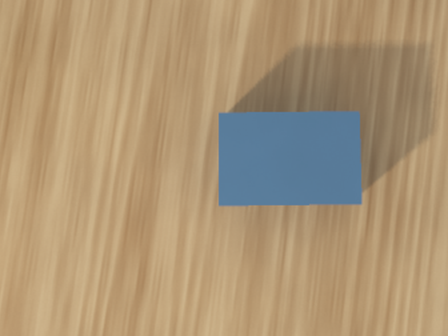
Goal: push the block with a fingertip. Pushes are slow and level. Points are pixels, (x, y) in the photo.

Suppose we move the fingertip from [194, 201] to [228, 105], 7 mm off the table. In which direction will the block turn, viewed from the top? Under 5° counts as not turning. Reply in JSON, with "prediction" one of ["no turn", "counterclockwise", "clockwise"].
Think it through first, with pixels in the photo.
In the photo, it goes mostly up.
The center of mass is at [288, 158].
The push's line passes left of the center of mass.
Pushing up, left of the center of mass, turns it clockwise.
Answer: {"prediction": "clockwise"}
